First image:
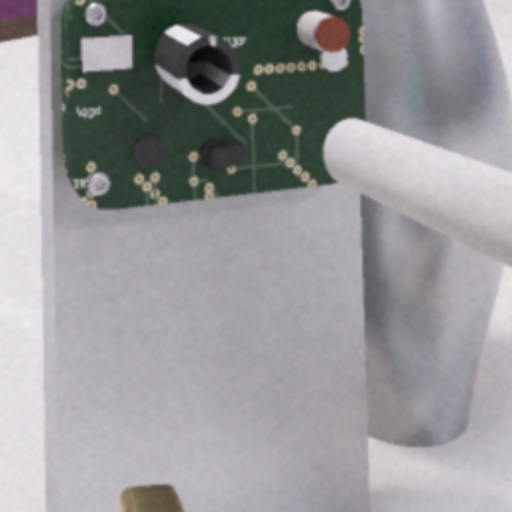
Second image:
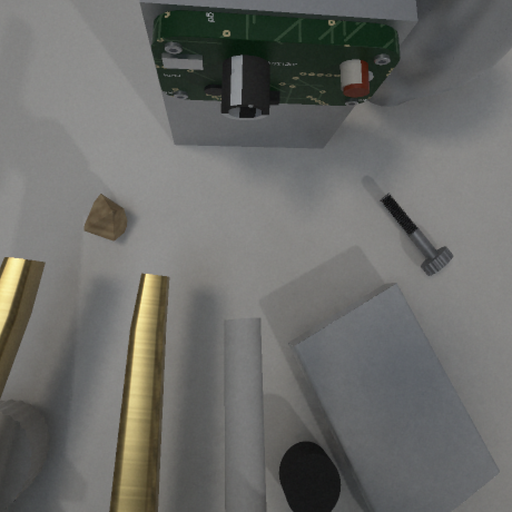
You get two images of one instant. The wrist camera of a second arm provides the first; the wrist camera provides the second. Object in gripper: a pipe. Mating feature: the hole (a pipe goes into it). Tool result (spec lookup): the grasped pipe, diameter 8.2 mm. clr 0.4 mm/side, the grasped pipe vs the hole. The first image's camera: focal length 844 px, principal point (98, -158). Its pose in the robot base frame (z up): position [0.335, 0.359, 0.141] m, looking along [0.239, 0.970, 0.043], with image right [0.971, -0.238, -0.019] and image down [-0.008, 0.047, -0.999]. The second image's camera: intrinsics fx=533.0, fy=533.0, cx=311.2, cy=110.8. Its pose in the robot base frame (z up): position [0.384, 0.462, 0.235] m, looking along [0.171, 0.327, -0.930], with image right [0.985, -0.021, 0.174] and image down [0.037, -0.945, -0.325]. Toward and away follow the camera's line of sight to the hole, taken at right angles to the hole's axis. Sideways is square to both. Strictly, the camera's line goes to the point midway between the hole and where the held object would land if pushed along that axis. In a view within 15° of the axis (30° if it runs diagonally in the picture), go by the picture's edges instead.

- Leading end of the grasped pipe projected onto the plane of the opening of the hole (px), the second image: (246, 112)
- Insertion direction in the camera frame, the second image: [-0.02, -0.94, 0.33]
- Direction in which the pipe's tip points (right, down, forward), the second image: [-0.07, -0.92, 0.38]
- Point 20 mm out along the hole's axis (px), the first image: (254, 96)

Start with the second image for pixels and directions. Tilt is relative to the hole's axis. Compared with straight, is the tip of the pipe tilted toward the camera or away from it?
The tip is tilted 4° away from the camera.

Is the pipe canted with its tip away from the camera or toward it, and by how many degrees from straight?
Tip away from the camera, 4°
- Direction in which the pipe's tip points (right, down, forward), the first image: [-0.27, 0.12, 0.96]
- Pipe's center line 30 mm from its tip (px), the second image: (245, 477)
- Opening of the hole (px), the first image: (208, 69)
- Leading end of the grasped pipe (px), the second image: (242, 319)
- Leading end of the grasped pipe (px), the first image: (352, 152)
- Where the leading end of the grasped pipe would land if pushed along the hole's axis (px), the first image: (210, 69)
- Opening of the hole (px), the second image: (245, 112)

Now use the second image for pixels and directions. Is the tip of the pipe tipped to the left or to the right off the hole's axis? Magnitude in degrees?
Left, 2°

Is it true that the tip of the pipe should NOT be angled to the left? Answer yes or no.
yes
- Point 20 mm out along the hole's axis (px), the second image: (243, 190)
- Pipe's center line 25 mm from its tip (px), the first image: (494, 212)

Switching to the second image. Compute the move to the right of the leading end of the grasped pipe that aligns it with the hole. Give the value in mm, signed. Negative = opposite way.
-0.3

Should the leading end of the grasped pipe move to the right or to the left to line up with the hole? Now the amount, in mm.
Left, 0.3 mm
